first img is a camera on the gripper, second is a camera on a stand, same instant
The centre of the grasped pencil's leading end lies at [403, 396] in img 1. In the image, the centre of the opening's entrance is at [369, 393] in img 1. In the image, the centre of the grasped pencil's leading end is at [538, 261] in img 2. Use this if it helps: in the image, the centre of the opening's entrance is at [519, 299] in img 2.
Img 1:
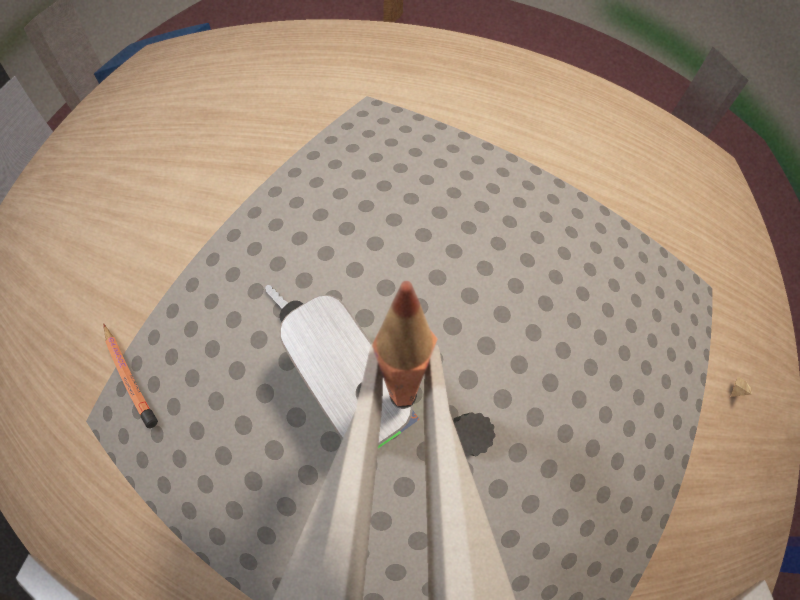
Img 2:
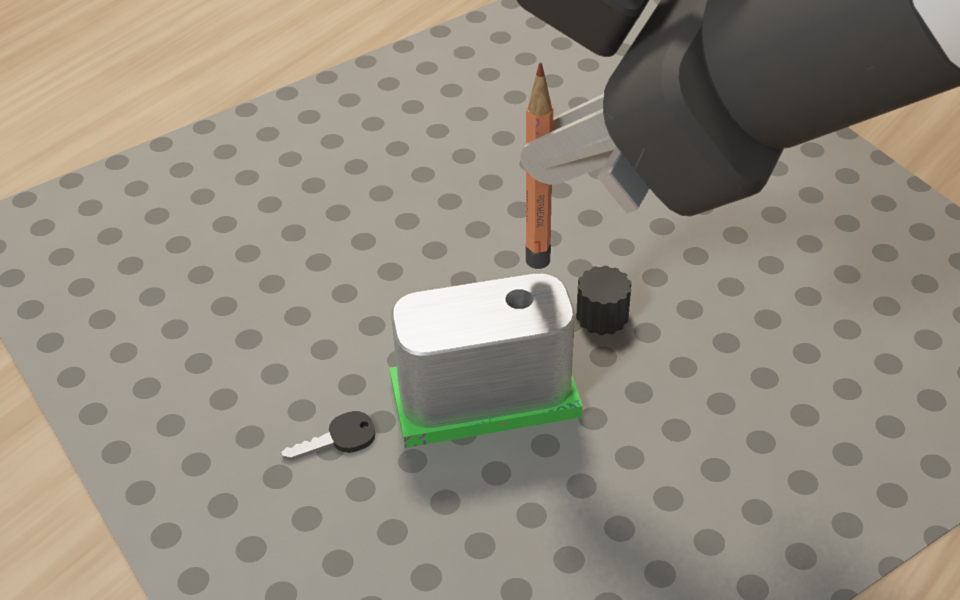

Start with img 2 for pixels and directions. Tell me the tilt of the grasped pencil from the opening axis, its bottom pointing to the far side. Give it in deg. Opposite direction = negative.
2

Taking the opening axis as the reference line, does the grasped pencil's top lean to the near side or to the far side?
near side

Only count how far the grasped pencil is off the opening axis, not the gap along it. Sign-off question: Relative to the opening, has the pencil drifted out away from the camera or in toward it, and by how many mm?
Out away from the camera, 12 mm

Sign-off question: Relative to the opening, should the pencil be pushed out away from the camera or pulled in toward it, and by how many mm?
In toward the camera, 12 mm

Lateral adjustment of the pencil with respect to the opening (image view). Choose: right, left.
Left
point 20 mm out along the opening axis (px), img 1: [366, 386]
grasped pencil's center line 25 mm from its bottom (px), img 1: [403, 388]
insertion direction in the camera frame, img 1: [-0.03, 0.39, 0.92]
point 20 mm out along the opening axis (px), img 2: [519, 265]
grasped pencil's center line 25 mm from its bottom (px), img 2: [538, 219]
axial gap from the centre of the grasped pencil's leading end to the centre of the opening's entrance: 10 mm
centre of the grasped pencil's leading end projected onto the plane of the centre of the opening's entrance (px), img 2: [537, 278]
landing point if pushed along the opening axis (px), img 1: [402, 398]

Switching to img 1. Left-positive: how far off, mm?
-14 mm

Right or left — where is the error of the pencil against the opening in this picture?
Right
